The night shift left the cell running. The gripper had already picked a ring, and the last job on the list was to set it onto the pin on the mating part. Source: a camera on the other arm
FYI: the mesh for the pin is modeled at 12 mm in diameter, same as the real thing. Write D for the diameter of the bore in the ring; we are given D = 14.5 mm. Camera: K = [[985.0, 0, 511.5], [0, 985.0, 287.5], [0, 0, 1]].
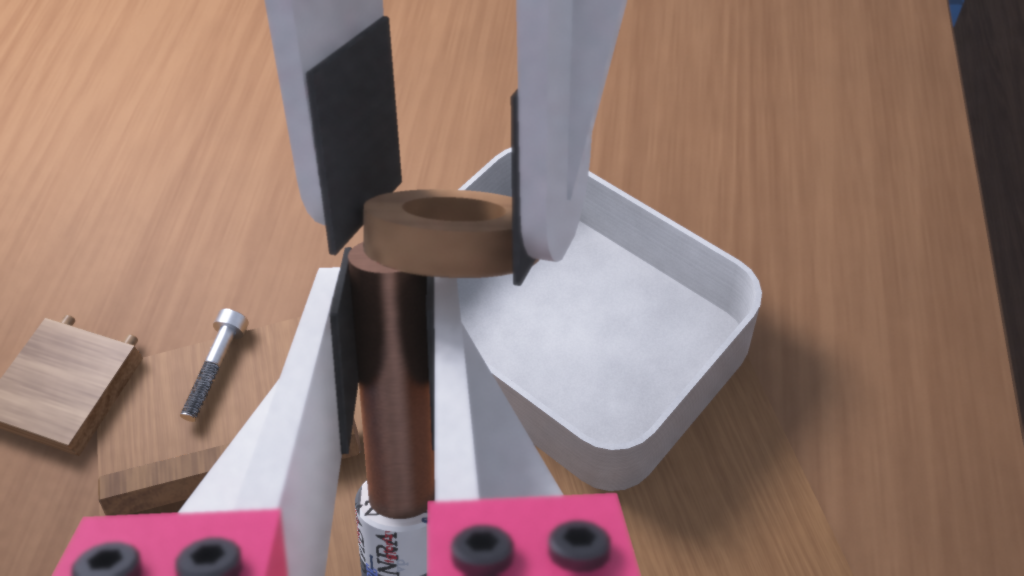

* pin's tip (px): x=387, y=254
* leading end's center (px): x=452, y=252
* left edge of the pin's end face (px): x=348, y=255
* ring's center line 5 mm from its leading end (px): x=454, y=217
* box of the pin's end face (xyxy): [348, 236, 426, 272]
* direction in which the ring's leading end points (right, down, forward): [-0.06, 0.95, 0.30]
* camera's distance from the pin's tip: 15.2 cm
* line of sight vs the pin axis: 62.8 degrees
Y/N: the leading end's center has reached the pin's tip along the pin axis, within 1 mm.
no
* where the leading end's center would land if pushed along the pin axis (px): x=453, y=290
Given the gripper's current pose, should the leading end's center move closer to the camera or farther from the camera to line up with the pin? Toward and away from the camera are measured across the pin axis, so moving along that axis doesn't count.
farther
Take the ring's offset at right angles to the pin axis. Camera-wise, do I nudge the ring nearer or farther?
farther
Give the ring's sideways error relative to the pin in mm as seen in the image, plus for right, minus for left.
+9 mm
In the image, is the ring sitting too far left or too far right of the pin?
Right
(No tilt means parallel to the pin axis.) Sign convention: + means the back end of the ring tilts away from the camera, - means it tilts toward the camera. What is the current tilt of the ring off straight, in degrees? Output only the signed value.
+11.2
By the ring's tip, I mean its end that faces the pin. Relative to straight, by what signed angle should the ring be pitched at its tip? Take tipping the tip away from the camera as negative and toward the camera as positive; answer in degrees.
-11.2°
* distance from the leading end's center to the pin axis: 15 mm
